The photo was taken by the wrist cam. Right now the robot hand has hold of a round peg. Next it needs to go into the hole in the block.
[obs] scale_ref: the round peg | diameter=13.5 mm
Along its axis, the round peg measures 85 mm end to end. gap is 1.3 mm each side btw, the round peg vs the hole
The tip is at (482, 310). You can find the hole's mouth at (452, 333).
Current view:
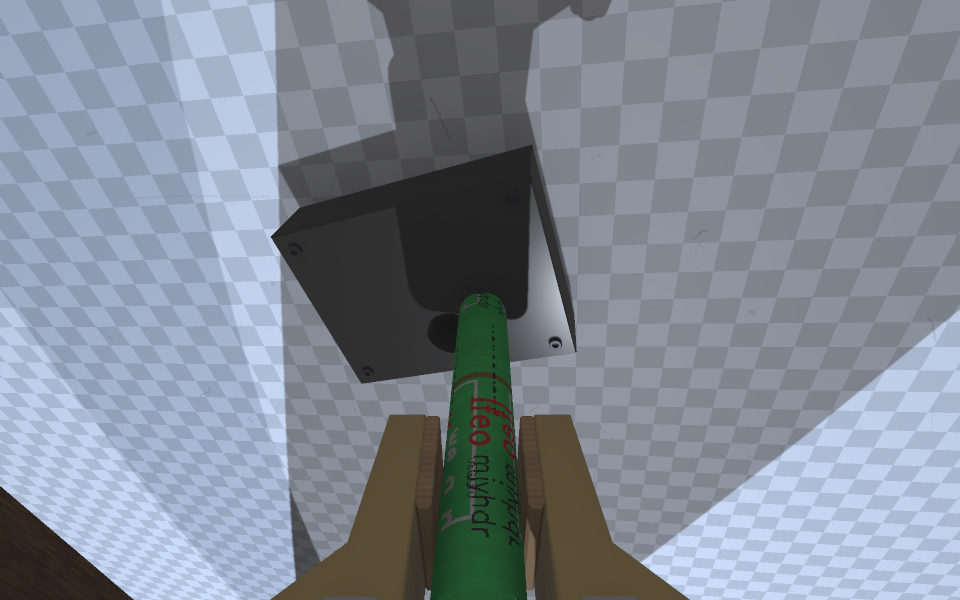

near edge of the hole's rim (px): (456, 314)
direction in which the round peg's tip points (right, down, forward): [0.01, -0.48, 0.88]
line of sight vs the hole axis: 41°
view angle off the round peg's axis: 30°
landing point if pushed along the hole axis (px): (483, 305)
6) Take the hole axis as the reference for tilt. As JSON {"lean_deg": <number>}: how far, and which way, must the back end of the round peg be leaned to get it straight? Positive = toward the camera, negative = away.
{"lean_deg": -9}
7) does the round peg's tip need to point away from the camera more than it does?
no
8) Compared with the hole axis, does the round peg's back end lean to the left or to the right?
right
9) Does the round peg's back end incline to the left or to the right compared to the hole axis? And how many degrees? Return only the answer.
right, 5°
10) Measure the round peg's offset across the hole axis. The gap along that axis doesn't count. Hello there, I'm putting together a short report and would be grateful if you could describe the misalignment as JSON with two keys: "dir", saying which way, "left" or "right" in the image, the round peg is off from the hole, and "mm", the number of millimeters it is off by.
{"dir": "right", "mm": 7.4}
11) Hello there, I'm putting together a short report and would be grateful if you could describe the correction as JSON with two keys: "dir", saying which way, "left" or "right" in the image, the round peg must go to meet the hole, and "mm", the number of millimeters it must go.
{"dir": "left", "mm": 7.4}
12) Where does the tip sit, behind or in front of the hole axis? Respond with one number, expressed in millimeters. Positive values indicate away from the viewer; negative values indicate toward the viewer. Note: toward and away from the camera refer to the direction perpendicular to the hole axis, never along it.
-13.5
